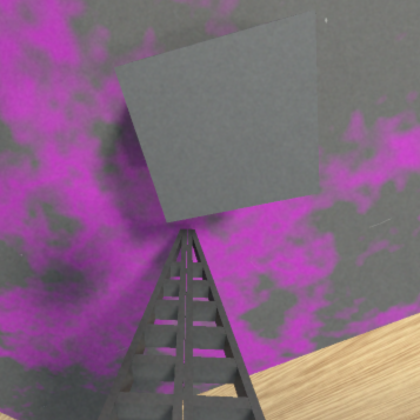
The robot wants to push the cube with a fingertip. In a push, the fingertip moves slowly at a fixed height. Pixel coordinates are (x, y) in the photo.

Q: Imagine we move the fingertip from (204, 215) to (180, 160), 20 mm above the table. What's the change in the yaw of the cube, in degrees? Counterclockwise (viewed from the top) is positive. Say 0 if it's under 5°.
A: -19
